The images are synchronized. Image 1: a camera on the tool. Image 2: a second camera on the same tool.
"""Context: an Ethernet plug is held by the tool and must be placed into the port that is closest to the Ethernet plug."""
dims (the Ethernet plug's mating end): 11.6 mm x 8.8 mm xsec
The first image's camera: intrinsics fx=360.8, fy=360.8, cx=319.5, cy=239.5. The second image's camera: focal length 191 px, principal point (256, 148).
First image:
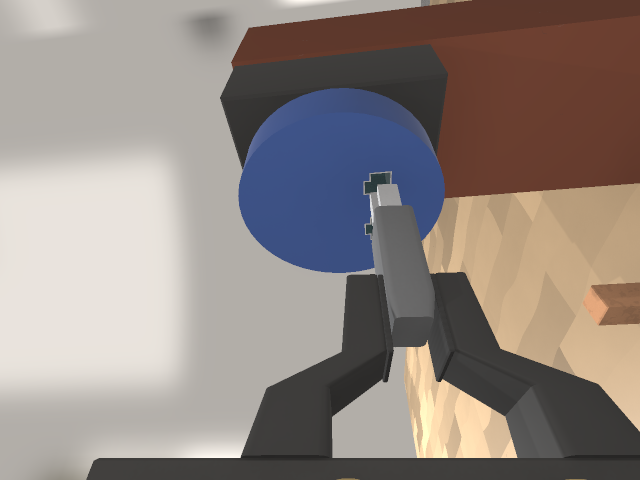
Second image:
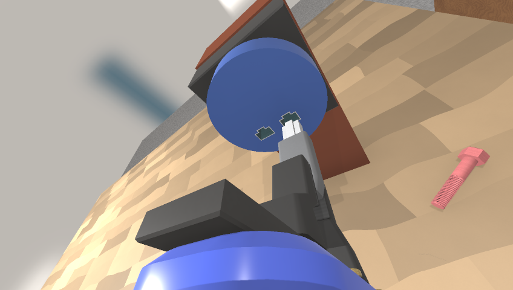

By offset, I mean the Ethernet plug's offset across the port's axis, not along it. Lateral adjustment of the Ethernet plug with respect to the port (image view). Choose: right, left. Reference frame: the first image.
Left

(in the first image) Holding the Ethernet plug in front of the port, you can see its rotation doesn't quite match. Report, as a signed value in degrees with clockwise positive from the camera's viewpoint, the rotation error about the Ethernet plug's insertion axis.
+3 degrees

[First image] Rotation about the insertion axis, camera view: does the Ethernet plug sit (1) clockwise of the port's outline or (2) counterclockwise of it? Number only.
1
